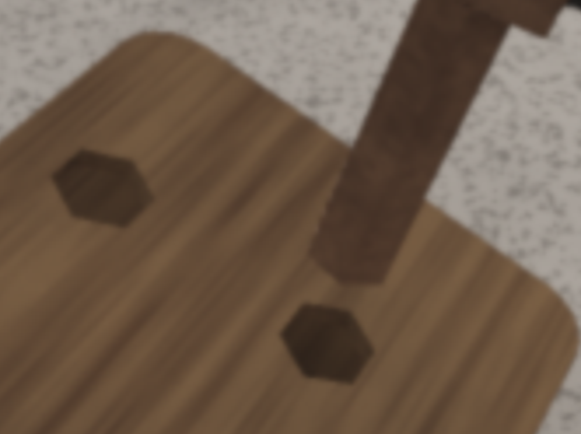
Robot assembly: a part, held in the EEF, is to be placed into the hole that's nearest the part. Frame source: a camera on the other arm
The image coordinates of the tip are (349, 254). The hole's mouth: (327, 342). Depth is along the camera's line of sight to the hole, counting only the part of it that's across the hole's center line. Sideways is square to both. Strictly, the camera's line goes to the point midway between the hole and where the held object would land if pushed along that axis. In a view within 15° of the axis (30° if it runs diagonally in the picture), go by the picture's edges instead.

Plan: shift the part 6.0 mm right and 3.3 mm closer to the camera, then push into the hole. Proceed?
Not yet. Tilt the part's rear end 5 degrees right and 7 degrees closer to the camera, pivoting on its tip. Turn it 14 degrees clockwise, as seen from its rear end. Then make that move, and push it straight in.
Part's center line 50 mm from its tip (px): (438, 64)
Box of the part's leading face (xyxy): [307, 225, 389, 284]
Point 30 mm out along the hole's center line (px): (378, 264)
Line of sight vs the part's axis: 49 degrees
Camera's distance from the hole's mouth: 28.4 cm
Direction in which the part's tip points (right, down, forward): [-0.39, 0.69, 0.61]
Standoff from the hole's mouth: 24.3 mm
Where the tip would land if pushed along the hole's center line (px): (310, 318)
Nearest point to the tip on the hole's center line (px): (368, 280)
